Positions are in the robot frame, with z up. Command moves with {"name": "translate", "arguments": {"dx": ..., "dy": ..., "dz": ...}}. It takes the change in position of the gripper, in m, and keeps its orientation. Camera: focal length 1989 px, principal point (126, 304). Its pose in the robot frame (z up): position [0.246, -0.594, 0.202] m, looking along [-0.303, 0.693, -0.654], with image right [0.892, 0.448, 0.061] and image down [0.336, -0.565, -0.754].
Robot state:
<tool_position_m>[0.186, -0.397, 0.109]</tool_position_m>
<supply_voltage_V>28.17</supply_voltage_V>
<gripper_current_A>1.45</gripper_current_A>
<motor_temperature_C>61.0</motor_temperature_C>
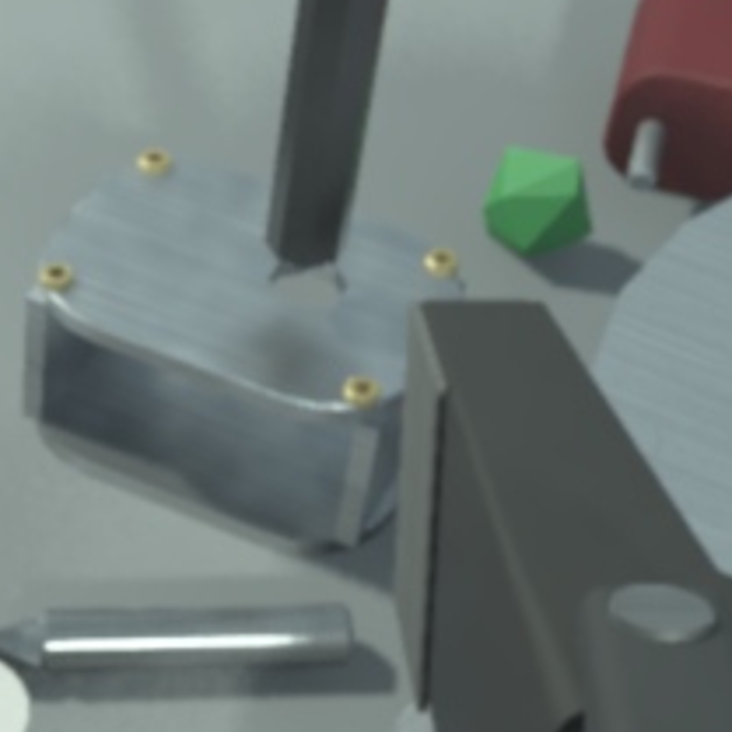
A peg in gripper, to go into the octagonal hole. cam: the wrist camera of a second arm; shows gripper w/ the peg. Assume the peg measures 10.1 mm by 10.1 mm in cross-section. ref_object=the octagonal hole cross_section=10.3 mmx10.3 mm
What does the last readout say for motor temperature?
61.0 C
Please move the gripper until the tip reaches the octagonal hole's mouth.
{"name": "translate", "arguments": {"dx": 0.000, "dy": 0.004, "dz": -0.009}}
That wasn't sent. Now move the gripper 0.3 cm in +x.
{"name": "translate", "arguments": {"dx": 0.003, "dy": 0.000, "dz": 0.000}}
